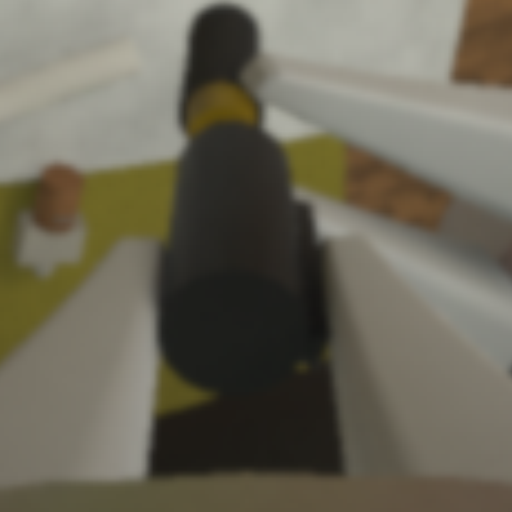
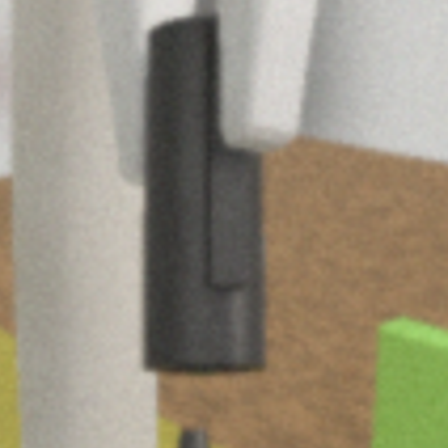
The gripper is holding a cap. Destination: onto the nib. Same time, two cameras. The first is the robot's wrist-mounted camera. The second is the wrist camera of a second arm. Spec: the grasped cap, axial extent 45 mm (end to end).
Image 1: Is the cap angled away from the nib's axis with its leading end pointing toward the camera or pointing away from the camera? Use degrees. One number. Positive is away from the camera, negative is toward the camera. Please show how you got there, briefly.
If it were straight, the cap would be seen about 23° from end-on
It's seen about 23° from end-on
Its rear end leans 23 - 23 = 0°
Final answer: 0

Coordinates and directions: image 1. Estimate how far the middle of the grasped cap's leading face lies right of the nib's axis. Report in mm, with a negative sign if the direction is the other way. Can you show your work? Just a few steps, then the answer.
Leading end at (233, 172), nib at (220, 154)
Gap along the axis ≈ 7.4 mm
Pushed straight on, it lands at (233, 153)
Its miss has a component of 13.6 px right
Scale that way ≈ 6.82 px/mm
Offset = 13.6 / 6.82 = 2.0 mm
Final answer: 2.0

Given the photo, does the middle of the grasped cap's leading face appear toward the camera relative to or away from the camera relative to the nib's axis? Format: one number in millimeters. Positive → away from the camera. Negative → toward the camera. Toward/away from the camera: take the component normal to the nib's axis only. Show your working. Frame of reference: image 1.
Image 1: leading end at (233, 172), nib at (220, 154)
Image 2: leading end at (203, 370), nib at (193, 428)
Let g be the gap along the axis, d the offset away from image 1's camera, and s the offset to the right in image 1
s ≈ 2.0 mm
In image 1 it looks 2.5 mm out along the axis: 0.37 g + 0.93 d - 0.01 s = 2.5
In image 2 it looks 7.5 mm out along the axis: 1.0 g + 0.02 d + 0.03 s = 7.5
Solving: g = 7.4 mm, d = -0.3 mm
Final answer: -0.3
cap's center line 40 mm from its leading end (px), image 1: (232, 310)
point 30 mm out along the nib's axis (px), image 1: (216, 243)
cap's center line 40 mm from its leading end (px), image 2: (203, 75)
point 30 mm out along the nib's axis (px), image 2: (193, 201)
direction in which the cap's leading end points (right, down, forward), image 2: [0.00, 0.92, -0.39]
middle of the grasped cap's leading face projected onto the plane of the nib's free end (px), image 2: (204, 428)
